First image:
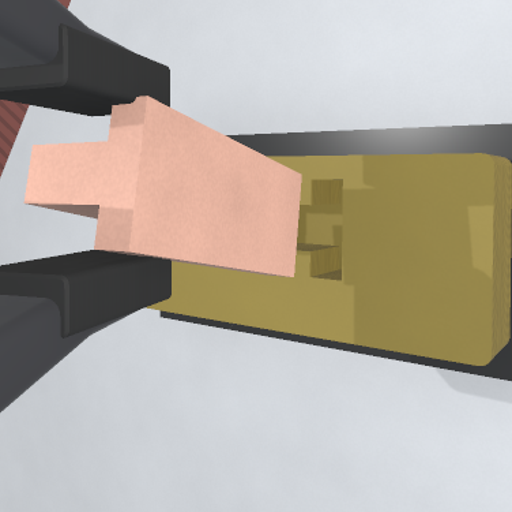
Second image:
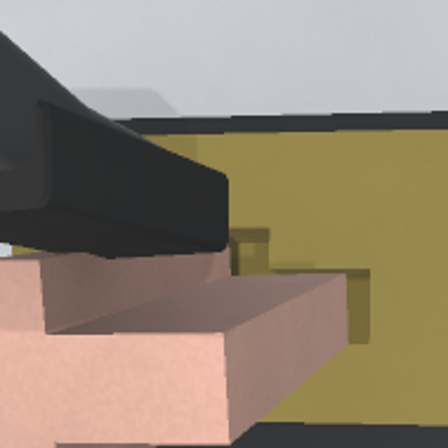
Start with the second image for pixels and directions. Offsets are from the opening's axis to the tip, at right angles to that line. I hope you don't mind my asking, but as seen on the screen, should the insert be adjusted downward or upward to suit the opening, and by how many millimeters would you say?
Upward, 3 mm
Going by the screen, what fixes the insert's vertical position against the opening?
Bring it higher
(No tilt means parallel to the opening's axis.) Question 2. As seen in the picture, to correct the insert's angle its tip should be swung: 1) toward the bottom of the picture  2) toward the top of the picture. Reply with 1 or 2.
1
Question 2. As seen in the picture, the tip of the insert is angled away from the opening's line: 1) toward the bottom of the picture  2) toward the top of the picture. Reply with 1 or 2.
2
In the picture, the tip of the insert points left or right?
right
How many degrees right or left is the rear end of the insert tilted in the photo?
4° left.
